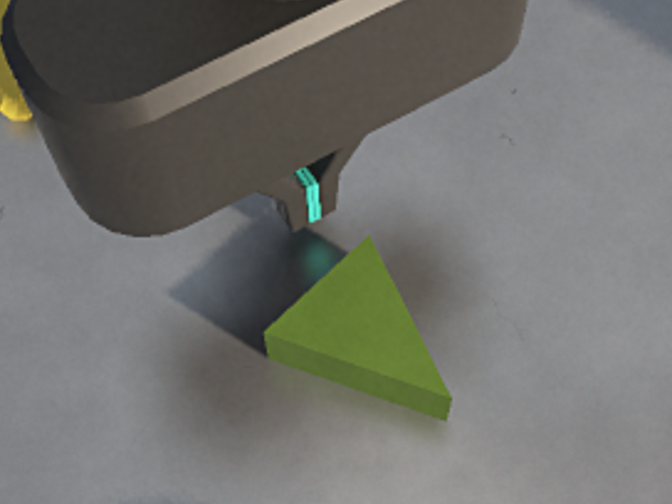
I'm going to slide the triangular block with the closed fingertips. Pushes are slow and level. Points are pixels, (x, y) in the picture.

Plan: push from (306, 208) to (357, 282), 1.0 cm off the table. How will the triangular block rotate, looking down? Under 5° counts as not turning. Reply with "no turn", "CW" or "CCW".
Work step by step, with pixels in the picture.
In the picture, it goes mostly down.
The center of mass is at (360, 333).
The push's line passes right of the center of mass.
Pushing down, right of the center of mass, turns it clockwise.
Answer: CW
